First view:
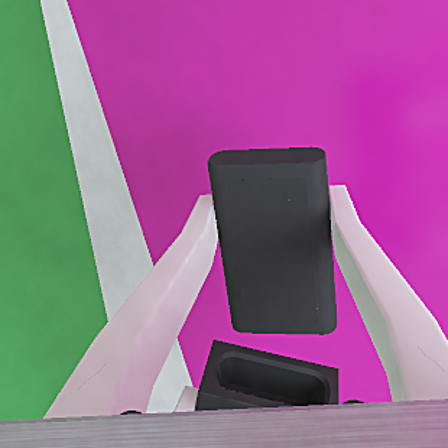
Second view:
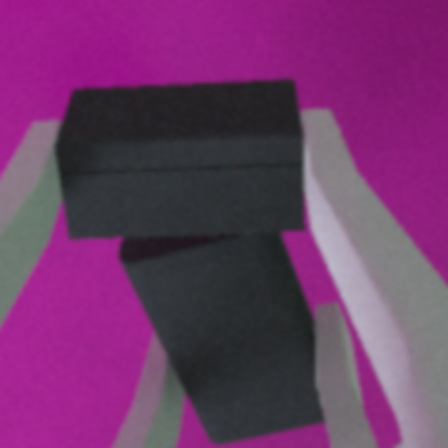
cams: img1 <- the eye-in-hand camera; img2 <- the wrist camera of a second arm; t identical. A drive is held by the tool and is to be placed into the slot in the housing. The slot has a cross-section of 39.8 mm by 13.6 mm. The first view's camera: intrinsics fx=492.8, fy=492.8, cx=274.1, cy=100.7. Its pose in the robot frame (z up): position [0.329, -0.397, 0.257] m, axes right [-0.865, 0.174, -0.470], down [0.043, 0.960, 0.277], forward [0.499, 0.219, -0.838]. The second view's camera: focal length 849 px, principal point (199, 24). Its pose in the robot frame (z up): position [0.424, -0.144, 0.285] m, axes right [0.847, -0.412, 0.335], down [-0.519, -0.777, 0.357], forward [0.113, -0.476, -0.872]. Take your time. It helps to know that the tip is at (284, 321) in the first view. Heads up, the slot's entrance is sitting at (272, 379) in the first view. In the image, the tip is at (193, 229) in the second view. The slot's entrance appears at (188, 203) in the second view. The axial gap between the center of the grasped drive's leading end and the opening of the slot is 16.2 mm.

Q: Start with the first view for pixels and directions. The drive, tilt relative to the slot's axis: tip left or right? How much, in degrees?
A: right, 15°

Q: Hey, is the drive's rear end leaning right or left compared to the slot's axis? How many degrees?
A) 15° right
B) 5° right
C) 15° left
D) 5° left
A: C

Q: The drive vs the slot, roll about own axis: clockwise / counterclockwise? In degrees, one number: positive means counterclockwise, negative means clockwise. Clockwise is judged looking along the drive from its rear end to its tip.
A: 0

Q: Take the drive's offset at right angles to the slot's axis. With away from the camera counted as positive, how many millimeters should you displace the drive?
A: -11 mm

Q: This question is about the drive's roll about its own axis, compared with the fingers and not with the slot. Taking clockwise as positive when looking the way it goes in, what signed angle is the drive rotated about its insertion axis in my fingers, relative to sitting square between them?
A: 6°

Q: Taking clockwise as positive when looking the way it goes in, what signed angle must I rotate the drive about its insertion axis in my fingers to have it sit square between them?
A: -6°
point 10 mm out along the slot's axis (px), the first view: (276, 359)
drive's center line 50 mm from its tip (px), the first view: (271, 202)
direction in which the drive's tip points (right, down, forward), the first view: [0.09, 0.94, 0.31]
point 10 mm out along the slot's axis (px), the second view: (191, 239)
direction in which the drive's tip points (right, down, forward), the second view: [-0.33, -0.85, -0.42]
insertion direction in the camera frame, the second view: [-0.06, -0.91, -0.42]
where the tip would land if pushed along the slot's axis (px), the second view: (188, 173)
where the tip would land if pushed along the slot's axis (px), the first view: (277, 353)
